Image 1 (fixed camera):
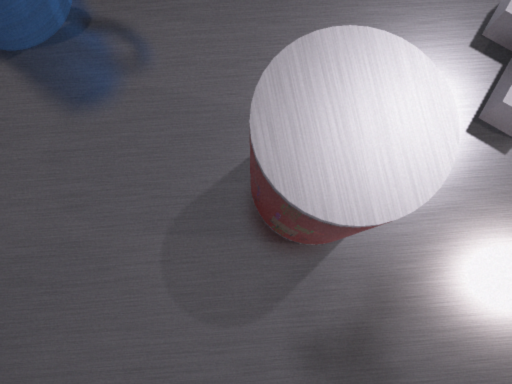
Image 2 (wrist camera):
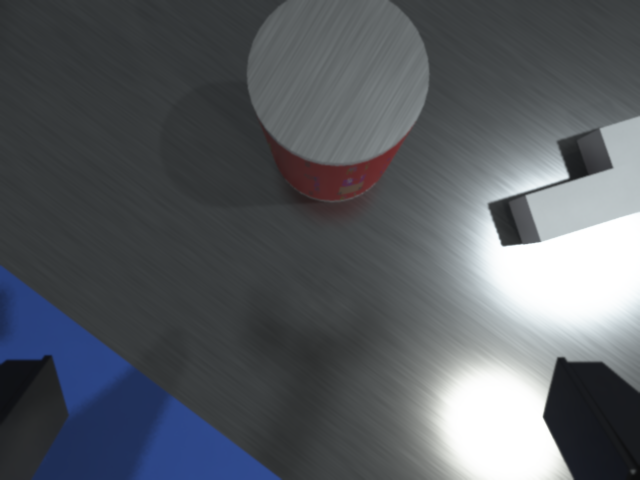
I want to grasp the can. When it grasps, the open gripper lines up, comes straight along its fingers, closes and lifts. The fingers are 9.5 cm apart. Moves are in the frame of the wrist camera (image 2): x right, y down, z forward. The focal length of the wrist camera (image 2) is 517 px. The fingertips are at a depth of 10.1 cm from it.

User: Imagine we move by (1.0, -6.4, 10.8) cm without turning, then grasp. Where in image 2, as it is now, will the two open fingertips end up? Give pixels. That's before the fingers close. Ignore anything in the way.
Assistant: (219, 150) and (455, 151)

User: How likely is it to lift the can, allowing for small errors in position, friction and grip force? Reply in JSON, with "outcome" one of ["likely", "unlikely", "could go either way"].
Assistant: {"outcome": "unlikely"}
